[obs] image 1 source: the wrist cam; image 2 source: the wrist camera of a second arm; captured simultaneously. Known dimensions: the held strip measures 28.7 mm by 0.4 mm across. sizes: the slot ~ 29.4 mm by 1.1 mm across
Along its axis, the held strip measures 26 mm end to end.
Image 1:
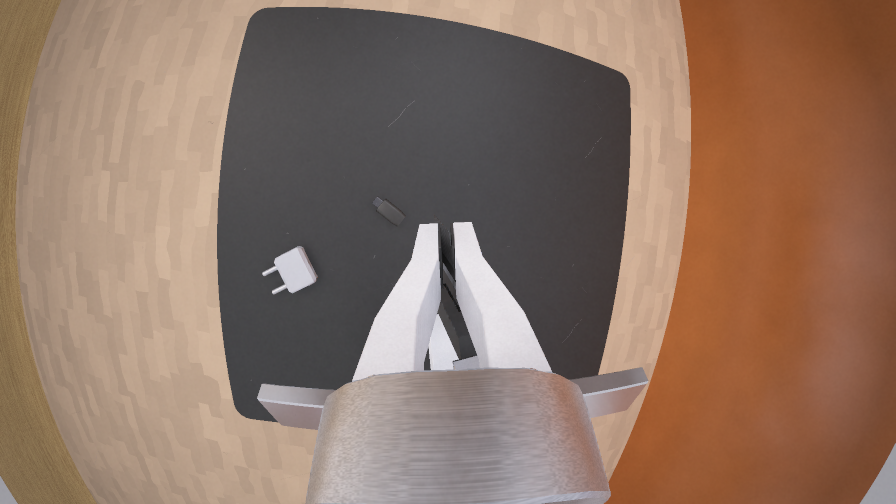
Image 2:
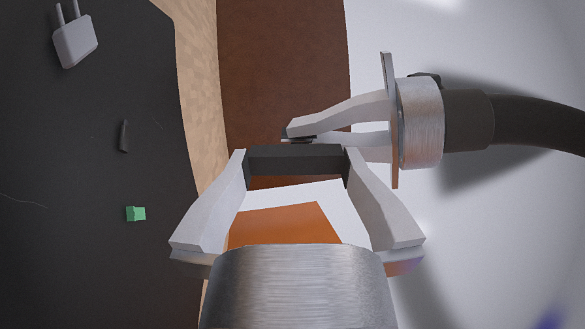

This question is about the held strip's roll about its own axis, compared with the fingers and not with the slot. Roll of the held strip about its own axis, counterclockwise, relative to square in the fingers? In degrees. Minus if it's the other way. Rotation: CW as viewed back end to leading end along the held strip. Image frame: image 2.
13

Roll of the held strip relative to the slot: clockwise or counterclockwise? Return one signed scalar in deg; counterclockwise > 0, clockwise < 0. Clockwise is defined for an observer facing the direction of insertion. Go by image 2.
0

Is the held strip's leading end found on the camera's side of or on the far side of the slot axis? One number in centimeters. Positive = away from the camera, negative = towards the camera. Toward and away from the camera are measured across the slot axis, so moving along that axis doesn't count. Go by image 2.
-0.08
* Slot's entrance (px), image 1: (451, 295)
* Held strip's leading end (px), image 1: (448, 276)
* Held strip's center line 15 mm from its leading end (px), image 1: (444, 245)
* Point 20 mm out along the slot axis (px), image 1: (446, 257)
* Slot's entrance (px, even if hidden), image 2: (295, 150)
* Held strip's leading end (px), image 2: (299, 141)
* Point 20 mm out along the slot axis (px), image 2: (295, 137)
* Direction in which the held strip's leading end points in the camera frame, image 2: [0.00, 0.57, -0.82]
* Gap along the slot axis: 1.20 cm
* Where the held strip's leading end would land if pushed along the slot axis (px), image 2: (299, 149)
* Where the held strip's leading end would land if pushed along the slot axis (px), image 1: (451, 298)

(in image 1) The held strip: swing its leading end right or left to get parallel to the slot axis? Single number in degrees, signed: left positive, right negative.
0
